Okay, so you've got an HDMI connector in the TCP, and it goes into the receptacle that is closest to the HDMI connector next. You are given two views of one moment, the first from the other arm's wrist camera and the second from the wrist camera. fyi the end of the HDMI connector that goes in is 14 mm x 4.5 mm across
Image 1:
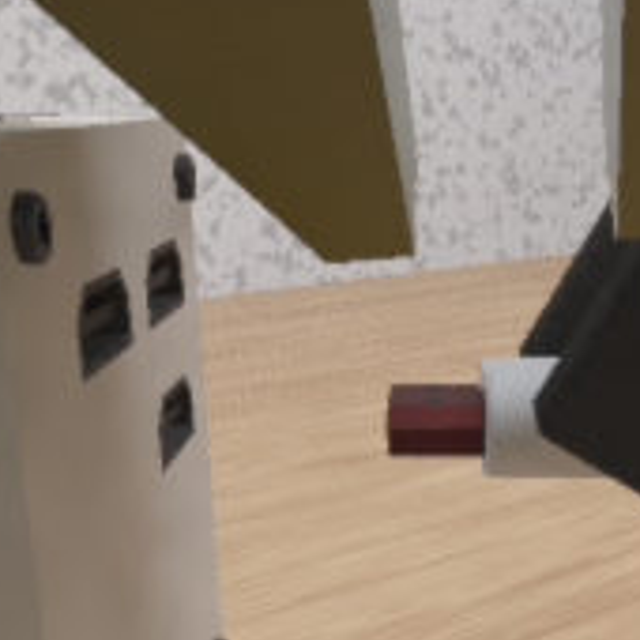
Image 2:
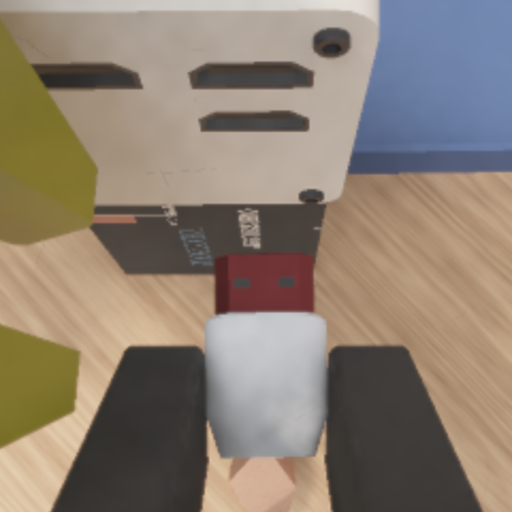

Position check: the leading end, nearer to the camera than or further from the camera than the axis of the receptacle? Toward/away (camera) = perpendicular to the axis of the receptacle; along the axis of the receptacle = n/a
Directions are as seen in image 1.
Further
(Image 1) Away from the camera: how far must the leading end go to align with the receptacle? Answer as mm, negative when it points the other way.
-1.4
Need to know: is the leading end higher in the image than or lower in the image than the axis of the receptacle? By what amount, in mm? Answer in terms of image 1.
Higher, 0.2 mm
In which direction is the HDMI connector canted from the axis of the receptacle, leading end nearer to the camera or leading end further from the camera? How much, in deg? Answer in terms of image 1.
Nearer, 1°
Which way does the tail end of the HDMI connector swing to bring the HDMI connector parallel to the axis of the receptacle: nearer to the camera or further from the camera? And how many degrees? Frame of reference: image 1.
Nearer, 1°
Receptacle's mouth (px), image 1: (176, 418)
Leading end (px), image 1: (388, 416)
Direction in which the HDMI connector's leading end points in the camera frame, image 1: [-1.00, 0.01, -0.01]
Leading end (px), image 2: (263, 257)
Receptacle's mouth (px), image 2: (254, 121)
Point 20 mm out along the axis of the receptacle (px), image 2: (253, 255)
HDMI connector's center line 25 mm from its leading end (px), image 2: (267, 433)
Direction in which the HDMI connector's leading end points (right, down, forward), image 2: [-0.02, -0.99, 0.12]
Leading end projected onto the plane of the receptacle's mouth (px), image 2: (263, 122)
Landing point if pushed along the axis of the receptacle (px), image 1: (179, 416)
